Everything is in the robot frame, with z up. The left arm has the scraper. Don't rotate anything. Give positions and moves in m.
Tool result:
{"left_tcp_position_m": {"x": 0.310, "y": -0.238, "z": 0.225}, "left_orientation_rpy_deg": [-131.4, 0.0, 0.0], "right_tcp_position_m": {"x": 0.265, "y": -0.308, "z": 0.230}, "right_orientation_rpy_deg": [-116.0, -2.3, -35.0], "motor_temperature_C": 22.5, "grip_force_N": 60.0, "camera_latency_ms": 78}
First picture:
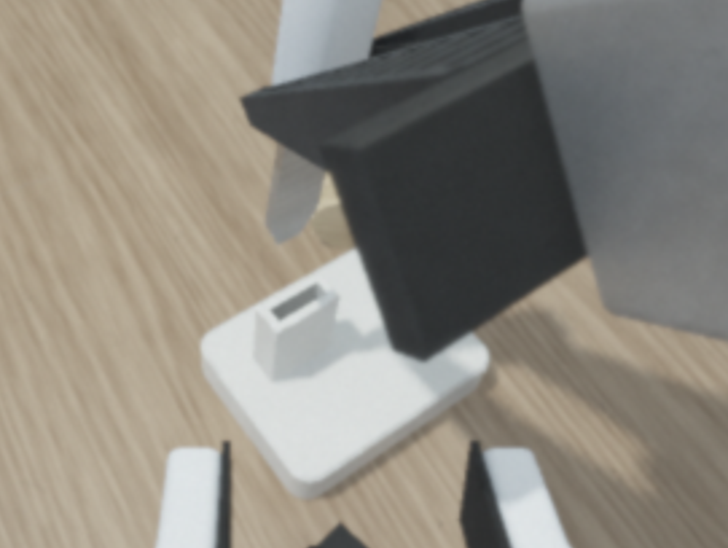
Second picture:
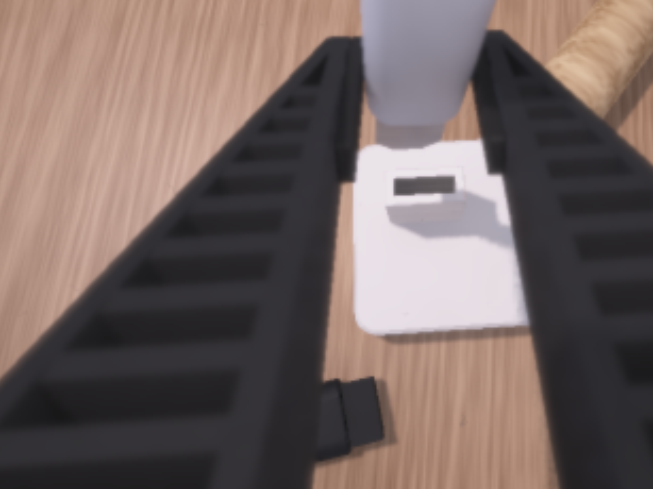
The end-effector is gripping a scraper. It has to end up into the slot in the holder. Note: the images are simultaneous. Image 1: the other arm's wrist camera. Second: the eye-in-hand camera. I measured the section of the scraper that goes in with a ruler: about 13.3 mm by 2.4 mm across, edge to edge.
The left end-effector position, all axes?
{"x": 0.310, "y": -0.238, "z": 0.225}
